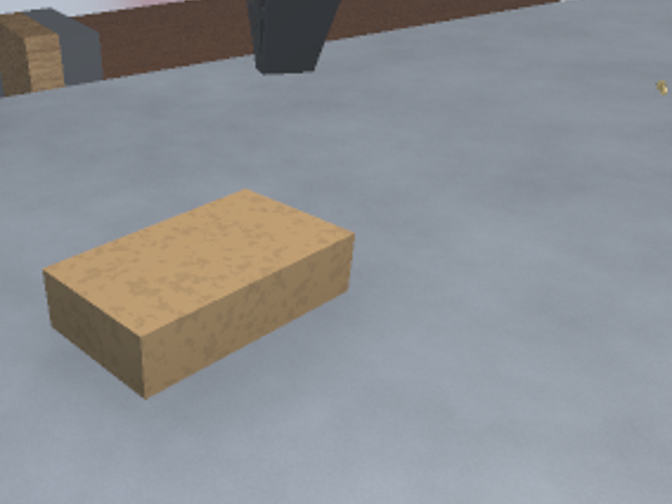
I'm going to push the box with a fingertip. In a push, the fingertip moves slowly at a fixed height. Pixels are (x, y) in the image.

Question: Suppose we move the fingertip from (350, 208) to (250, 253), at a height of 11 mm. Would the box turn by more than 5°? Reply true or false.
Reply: false
